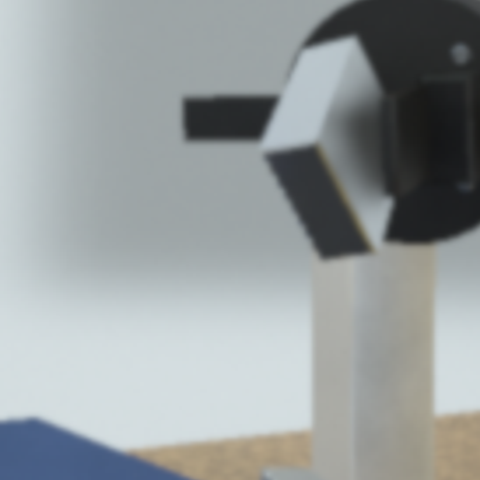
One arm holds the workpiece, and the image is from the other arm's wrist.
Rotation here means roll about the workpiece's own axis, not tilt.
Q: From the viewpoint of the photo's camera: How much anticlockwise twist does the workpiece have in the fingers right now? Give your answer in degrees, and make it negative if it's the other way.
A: 13
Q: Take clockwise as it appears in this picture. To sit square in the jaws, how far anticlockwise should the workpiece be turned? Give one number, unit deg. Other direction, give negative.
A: -13
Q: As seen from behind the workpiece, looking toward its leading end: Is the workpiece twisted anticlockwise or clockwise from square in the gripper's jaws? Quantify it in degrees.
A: 13 deg clockwise
